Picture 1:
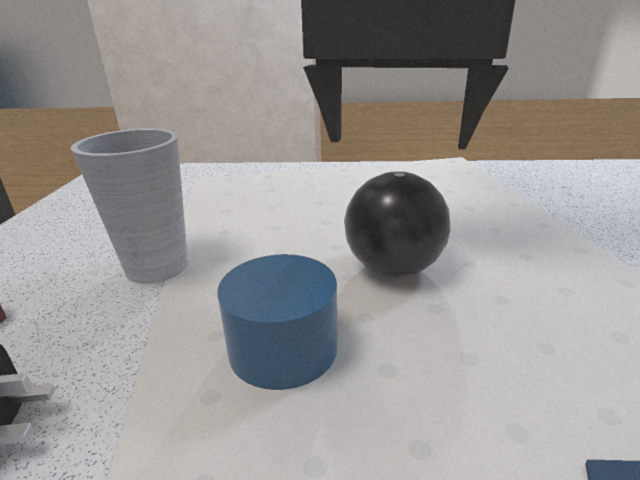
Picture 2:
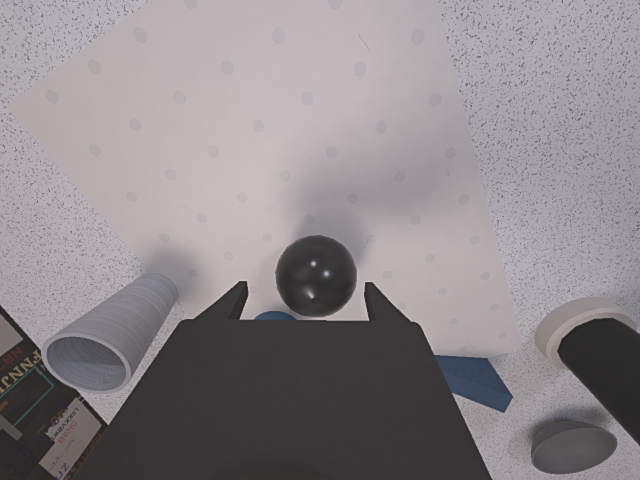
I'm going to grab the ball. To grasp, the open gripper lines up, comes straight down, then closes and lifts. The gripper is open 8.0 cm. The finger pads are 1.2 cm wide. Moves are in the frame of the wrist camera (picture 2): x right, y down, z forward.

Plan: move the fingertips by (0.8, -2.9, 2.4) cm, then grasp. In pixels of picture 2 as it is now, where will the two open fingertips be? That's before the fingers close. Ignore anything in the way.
(266, 245) and (369, 246)

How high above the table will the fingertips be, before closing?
5.1 cm

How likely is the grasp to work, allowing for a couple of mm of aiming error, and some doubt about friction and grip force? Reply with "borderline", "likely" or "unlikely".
unlikely

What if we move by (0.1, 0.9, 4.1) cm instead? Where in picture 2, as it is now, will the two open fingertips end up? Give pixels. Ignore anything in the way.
(261, 290) and (357, 291)

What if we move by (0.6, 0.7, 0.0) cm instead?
(256, 297) and (373, 298)
